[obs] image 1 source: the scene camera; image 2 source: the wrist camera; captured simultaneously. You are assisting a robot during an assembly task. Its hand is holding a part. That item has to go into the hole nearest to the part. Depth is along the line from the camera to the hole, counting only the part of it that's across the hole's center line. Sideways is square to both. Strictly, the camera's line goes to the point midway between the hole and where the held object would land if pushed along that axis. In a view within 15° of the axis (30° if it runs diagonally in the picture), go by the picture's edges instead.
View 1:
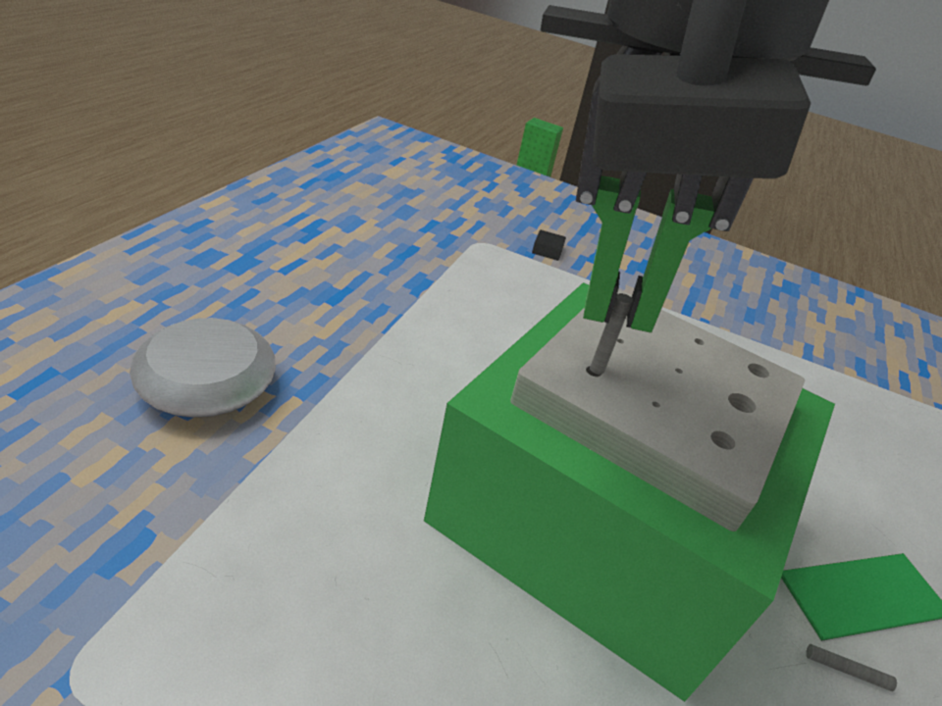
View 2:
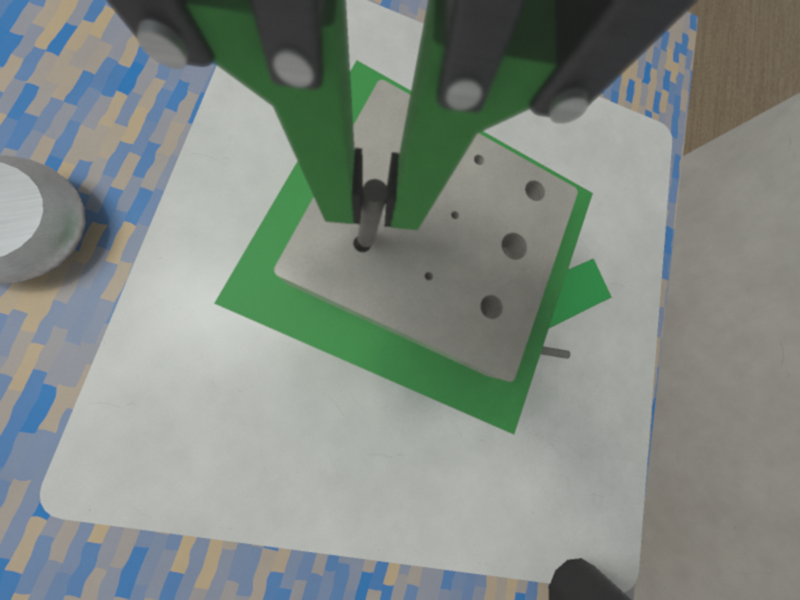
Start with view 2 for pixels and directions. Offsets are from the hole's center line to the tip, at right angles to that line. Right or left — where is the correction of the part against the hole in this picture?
Left
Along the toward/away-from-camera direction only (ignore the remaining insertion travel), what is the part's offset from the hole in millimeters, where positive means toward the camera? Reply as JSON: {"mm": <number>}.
{"mm": -2.4}
